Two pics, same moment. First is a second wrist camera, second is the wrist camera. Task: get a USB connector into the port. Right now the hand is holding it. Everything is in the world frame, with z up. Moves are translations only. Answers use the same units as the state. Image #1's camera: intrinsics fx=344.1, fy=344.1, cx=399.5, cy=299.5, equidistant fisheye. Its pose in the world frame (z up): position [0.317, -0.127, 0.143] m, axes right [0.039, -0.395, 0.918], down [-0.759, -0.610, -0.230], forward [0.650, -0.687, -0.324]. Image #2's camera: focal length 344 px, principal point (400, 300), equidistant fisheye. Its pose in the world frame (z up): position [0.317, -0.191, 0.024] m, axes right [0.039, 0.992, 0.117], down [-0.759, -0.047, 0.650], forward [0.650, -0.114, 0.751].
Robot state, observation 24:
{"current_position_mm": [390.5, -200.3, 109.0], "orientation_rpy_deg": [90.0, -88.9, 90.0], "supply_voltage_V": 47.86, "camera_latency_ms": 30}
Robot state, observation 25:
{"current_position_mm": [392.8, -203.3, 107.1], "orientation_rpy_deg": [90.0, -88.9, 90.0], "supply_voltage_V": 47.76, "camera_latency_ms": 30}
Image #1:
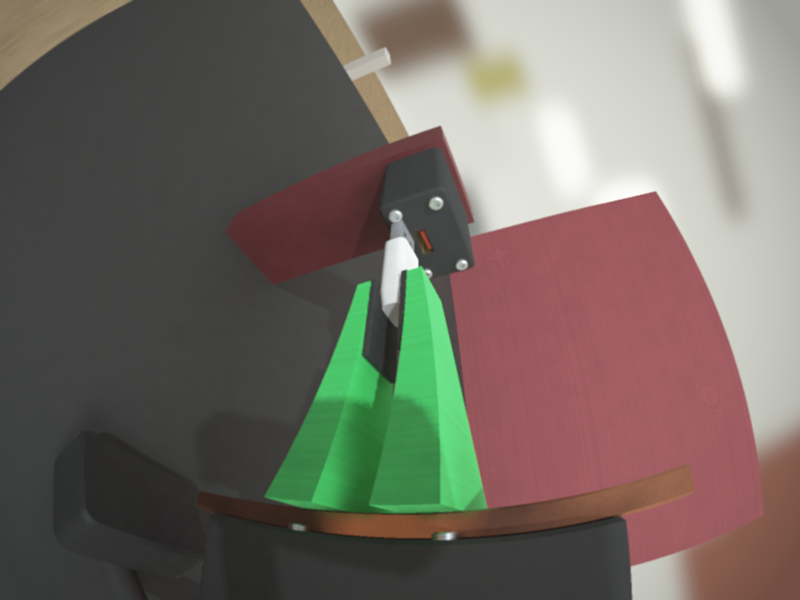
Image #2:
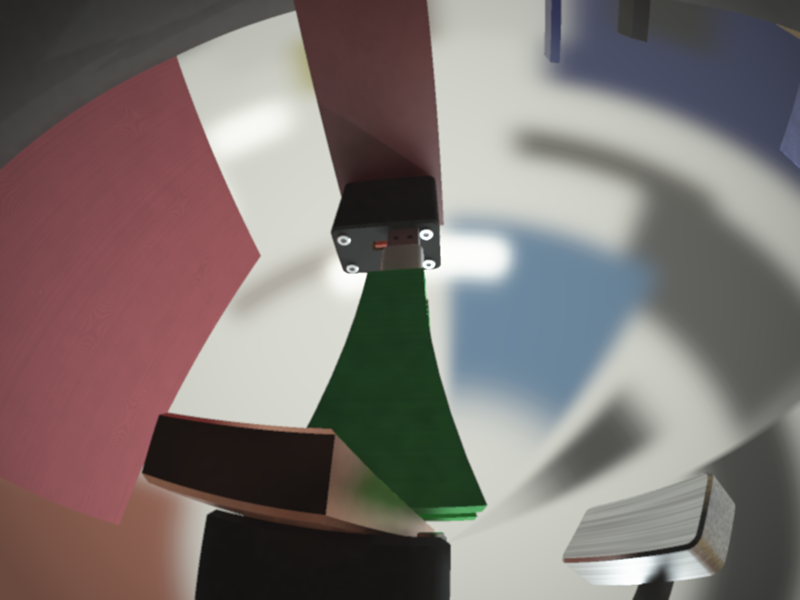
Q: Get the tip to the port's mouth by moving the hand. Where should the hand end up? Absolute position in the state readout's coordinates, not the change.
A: [392.9, -211.2, 113.0]

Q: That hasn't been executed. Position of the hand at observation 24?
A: [390.5, -200.3, 109.0]
